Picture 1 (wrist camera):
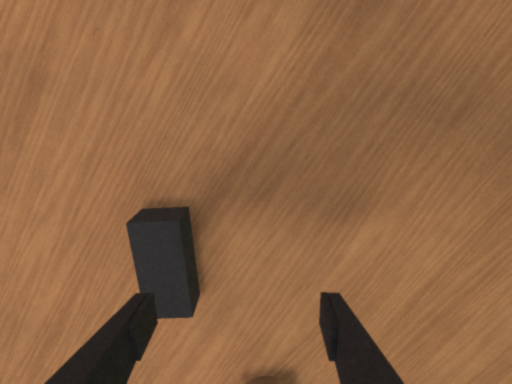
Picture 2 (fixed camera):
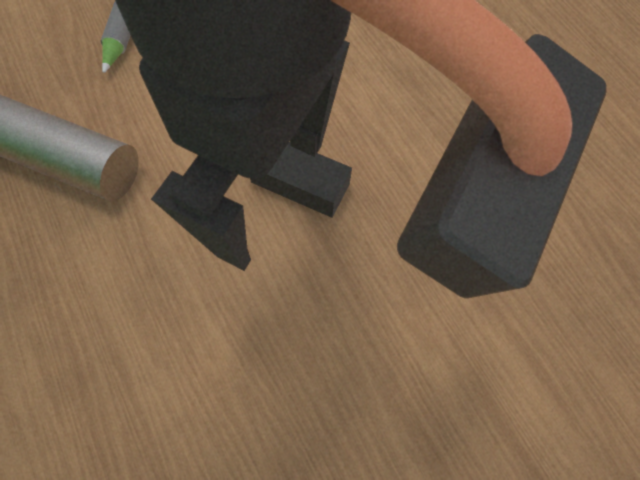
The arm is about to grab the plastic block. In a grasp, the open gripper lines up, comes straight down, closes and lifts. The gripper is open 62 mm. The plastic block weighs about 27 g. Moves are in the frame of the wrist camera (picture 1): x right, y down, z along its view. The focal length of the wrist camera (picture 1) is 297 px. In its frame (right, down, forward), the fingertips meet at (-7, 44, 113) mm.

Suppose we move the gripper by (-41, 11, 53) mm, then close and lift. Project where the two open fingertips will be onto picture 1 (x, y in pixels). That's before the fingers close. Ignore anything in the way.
(115, 289) and (225, 289)

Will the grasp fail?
No

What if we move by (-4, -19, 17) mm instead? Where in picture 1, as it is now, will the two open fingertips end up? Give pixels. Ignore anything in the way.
(160, 248) and (301, 247)

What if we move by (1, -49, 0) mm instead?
(158, 180) and (321, 178)

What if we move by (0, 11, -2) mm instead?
(154, 340) and (320, 340)

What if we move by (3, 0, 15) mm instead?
(174, 294) and (318, 293)

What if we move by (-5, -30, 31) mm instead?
(167, 220) and (295, 219)

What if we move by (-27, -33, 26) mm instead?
(117, 215) and (249, 213)

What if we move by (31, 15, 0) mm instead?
(236, 347) and (400, 347)

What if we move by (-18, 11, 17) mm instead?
(129, 317) and (270, 317)
